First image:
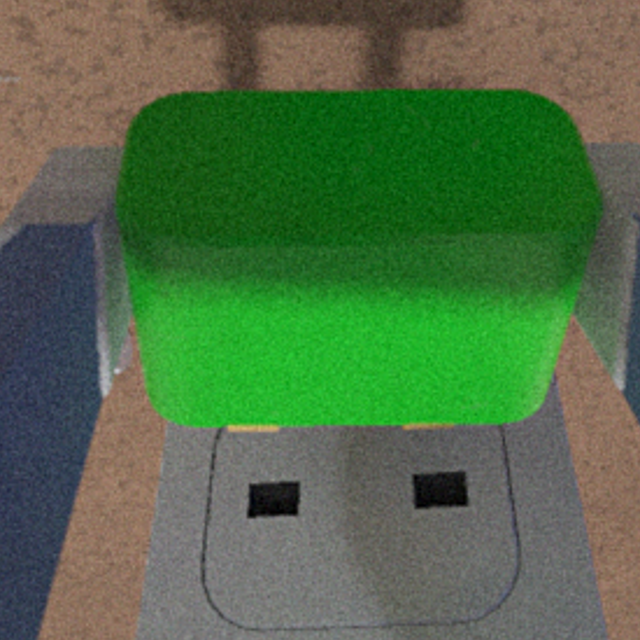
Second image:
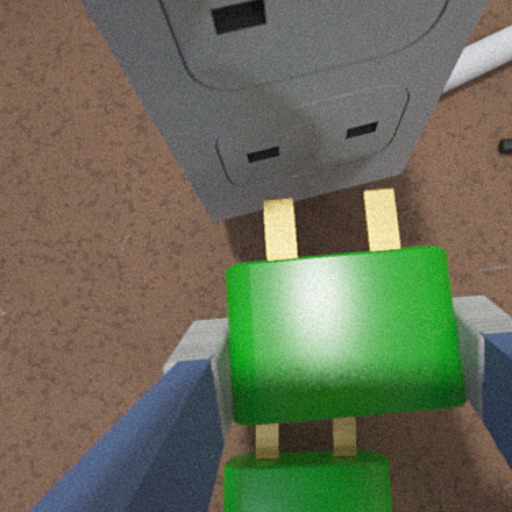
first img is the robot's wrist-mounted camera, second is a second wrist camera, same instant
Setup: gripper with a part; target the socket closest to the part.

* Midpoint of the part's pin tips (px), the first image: [339, 417]
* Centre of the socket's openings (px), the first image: [355, 494]
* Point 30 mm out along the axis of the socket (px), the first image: [317, 364]
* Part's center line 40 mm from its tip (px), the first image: [353, 202]
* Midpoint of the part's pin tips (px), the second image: [327, 196]
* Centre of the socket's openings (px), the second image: [313, 142]
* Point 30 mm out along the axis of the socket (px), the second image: [352, 273]
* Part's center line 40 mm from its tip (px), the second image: [345, 379]
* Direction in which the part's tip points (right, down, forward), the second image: [-0.09, -0.98, 0.18]
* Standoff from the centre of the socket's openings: 11.0 mm
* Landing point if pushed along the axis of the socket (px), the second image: [314, 151]
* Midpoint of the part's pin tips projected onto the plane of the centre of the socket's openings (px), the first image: [351, 461]

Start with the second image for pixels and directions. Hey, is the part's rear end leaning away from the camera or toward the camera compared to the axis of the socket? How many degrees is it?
Toward, 1 degree

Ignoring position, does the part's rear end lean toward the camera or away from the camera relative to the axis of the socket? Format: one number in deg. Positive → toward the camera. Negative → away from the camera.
1

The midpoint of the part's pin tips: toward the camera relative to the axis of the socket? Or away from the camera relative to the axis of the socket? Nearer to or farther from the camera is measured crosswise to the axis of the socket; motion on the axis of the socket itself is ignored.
Away

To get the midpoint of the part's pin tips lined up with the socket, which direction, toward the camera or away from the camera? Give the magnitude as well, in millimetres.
Toward, 4.7 mm

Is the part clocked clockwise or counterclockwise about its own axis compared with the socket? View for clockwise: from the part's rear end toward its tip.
Counterclockwise

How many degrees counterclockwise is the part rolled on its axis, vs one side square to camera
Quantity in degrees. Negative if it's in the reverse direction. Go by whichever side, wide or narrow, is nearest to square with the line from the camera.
-2

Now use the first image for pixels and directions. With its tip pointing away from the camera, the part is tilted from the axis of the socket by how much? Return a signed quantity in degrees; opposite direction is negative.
3

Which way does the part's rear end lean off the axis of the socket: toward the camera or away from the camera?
Toward
